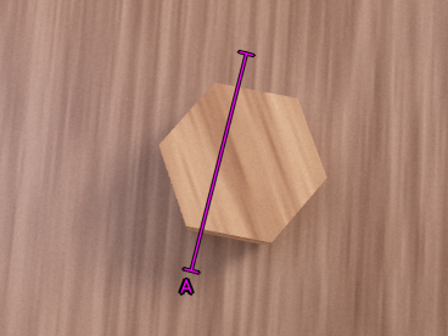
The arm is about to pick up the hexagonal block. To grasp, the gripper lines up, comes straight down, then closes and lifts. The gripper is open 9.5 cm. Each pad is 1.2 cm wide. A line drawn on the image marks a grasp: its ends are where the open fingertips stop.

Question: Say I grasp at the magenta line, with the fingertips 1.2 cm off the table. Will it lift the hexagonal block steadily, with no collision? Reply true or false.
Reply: true
